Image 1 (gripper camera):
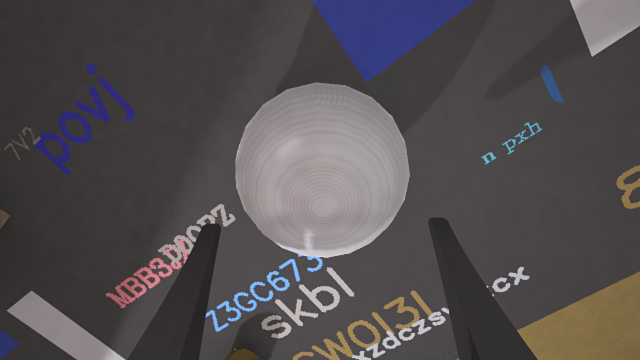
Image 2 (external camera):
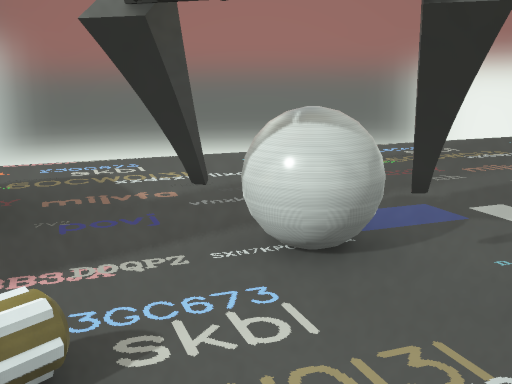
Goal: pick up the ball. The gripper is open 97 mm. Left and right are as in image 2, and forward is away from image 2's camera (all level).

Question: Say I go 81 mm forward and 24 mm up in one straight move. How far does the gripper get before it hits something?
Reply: All the way
